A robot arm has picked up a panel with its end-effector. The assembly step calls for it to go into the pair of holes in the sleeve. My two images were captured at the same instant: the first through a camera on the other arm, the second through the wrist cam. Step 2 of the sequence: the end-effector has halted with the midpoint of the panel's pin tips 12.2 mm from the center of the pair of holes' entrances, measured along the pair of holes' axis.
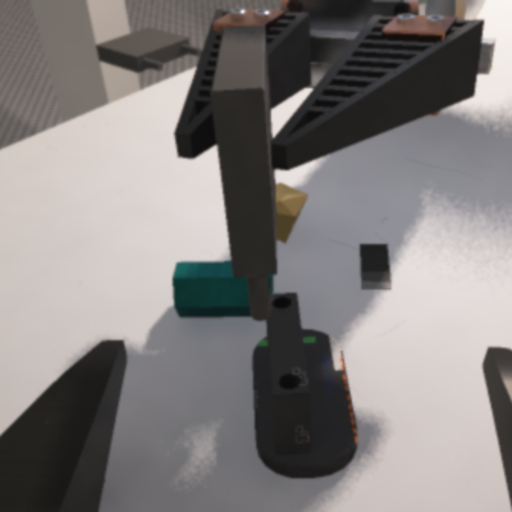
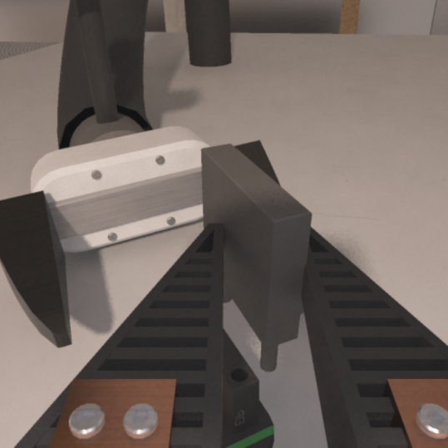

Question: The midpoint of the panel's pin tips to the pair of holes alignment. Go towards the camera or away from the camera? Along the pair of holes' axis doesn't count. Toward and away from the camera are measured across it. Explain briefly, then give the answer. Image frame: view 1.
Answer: View 1: bottom at (261, 280), pair of holes at (285, 339)
View 2: bottom at (244, 330), pair of holes at (218, 341)
Let g be the gap along the axis, d the offset away from view 1's camera, and s the offset to the right in view 1
s ≈ -5.4 mm
In view 1 it looks 15.9 mm out along the axis: 0.77 g + 0.64 d + 0.01 s = 15.9
In view 2 it looks 3.2 mm out along the axis: 0.7 g - 0.66 d - 0.27 s = 3.2
Solving: g = 12.2 mm, d = 10.3 mm
=> towards
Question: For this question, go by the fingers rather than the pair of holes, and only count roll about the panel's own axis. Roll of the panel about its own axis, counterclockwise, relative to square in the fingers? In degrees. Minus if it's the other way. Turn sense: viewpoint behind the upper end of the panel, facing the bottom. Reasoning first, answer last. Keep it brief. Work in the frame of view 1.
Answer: Across its bottom, its midline runs from (252, 280) to (270, 279)
Square in the fingers, that would run from (253, 278) to (269, 281)
So it's rolled about 24° counterclockwise
=> 24
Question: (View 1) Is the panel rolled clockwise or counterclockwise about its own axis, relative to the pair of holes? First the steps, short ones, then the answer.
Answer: Across its bottom, its midline runs from (252, 280) to (270, 279)
Matched to the pair of holes, that would run from (252, 281) to (270, 279)
So it's rolled about 2° clockwise
=> clockwise
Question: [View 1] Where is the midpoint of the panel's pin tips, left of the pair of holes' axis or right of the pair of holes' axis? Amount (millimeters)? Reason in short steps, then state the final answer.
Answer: Bottom at (261, 280), pair of holes at (285, 339)
Gap along the axis ≈ 12.2 mm
Pushed straight in, it lands at (264, 316)
Its miss has a component of 19.9 px left
Scale that way ≈ 3.65 px/mm
Offset = 19.9 / 3.65 = 5.5 mm
=> left, 5.5 mm
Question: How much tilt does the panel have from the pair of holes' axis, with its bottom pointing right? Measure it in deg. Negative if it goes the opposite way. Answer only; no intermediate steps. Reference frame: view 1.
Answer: 1
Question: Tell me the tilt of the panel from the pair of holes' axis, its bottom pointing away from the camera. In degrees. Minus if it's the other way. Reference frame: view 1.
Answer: -2
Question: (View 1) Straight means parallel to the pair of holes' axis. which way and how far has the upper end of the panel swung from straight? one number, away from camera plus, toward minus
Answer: +2°
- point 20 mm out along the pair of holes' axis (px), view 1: (282, 277)
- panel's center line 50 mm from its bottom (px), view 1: (243, 85)
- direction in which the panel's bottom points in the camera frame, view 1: [0.06, 0.75, 0.66]
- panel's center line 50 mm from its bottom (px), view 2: (248, 196)
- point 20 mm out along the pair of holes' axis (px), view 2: (215, 298)
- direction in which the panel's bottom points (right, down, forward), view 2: [0.00, 0.85, 0.53]
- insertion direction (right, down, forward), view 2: [0.03, 0.86, 0.51]
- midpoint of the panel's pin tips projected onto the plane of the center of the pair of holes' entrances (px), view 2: (245, 356)
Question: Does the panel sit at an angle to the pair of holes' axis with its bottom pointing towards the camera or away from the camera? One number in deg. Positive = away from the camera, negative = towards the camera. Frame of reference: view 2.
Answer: 1
